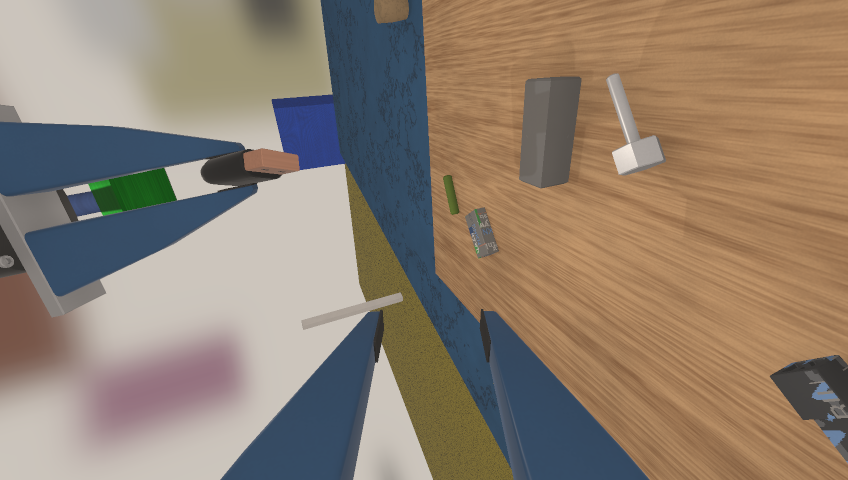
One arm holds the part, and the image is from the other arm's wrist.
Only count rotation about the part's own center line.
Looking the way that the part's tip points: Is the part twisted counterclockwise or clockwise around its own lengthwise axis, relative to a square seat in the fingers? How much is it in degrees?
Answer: counterclockwise, 15°
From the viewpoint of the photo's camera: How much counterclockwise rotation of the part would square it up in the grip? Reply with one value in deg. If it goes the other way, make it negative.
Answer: 15
